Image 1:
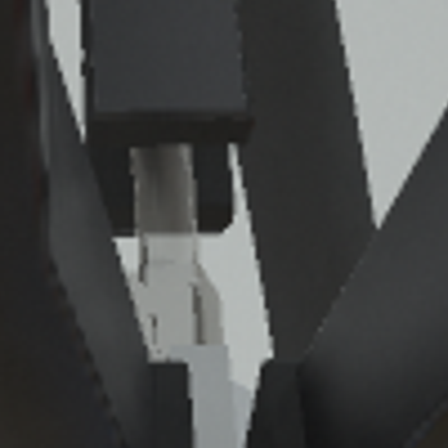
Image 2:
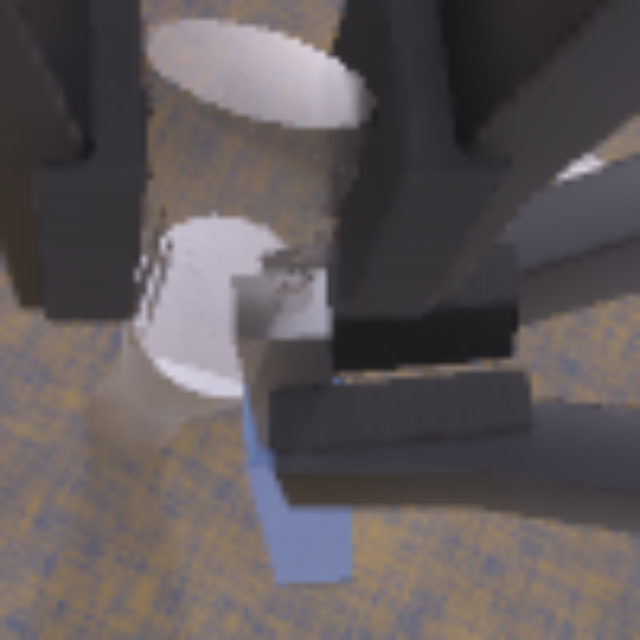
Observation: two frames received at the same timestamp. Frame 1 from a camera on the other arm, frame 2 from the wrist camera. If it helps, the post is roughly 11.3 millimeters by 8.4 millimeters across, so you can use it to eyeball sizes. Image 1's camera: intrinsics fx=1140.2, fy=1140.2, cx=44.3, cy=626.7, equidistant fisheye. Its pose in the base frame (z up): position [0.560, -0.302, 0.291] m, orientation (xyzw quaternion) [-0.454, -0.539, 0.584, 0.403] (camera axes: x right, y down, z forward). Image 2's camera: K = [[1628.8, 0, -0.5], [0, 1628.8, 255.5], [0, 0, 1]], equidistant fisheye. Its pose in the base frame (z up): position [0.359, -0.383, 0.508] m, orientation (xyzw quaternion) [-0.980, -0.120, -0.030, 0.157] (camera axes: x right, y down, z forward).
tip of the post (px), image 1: [196, 364]
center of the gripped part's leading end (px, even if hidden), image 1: [178, 378]
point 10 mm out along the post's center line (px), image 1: [191, 308]
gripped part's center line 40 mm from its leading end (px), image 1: [162, 158]
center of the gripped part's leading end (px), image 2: [205, 319]
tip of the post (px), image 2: [280, 305]
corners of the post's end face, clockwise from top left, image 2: [231, 275], [325, 268], [330, 335], [234, 342]
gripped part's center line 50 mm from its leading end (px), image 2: [245, 134]
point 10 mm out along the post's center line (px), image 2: [275, 275]
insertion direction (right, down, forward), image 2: [0.21, 0.36, 0.91]
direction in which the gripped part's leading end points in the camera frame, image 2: [0.05, 0.36, 0.93]
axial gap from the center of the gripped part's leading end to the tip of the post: 0.27 cm
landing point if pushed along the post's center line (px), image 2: [207, 326]
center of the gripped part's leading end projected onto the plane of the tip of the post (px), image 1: [179, 393]

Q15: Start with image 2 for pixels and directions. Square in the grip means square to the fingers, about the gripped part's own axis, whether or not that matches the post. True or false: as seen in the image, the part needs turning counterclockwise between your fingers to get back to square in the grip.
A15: True

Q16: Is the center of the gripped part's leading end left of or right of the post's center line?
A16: left

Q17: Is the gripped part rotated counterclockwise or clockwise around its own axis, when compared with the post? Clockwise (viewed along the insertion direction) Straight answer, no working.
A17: clockwise

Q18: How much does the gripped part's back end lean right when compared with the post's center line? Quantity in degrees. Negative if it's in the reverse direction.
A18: 9

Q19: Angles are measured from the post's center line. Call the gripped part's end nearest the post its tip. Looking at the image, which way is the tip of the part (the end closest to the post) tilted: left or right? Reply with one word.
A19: left

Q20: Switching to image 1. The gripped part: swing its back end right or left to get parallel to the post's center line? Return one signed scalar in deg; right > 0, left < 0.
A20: 0
